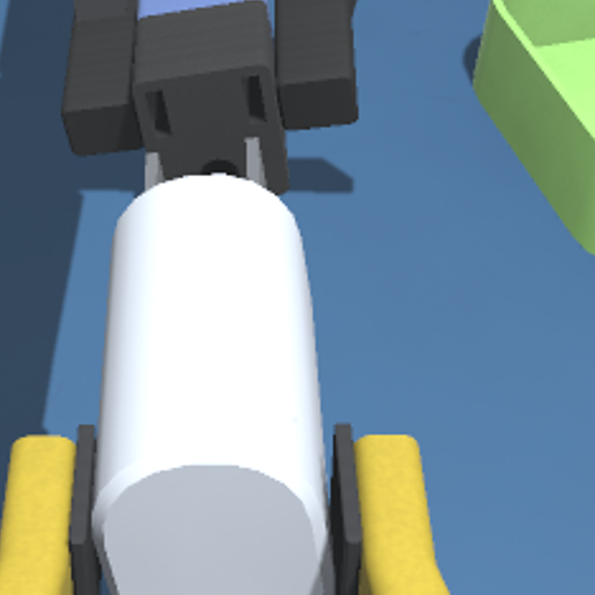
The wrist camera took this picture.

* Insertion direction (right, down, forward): [0.01, -0.65, 0.76]
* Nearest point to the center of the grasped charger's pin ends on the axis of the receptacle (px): [212, 185]
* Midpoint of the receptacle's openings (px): [212, 140]
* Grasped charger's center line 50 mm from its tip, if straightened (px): [214, 468]
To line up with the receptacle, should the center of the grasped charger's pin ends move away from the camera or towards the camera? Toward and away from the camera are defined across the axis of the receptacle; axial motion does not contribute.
Towards
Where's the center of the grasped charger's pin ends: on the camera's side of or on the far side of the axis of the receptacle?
Far side
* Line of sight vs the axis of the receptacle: 32 degrees
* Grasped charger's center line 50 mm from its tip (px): [214, 468]
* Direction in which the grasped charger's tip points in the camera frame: [0.01, -0.64, 0.76]
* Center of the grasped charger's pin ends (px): [212, 197]
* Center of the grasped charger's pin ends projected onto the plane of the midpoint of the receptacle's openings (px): [212, 153]
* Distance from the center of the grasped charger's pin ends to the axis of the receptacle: 2.0 mm
